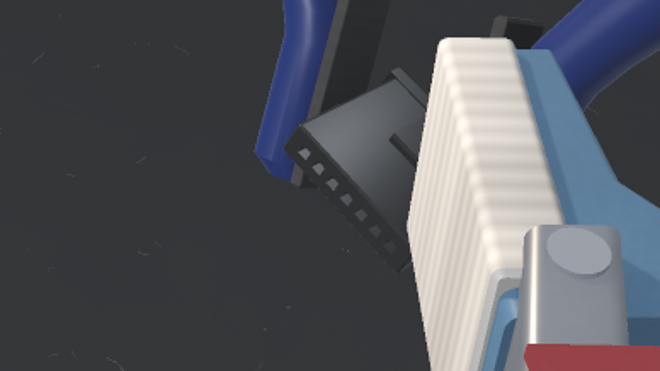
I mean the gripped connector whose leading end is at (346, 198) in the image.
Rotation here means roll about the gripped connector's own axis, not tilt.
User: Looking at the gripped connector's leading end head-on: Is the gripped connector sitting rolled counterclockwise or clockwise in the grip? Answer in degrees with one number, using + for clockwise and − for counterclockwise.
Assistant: 30
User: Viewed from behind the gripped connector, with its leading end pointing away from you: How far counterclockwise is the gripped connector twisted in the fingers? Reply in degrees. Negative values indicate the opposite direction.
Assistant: 30
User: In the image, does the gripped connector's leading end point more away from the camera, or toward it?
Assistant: toward
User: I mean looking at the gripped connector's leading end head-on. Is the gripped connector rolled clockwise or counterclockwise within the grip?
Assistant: clockwise
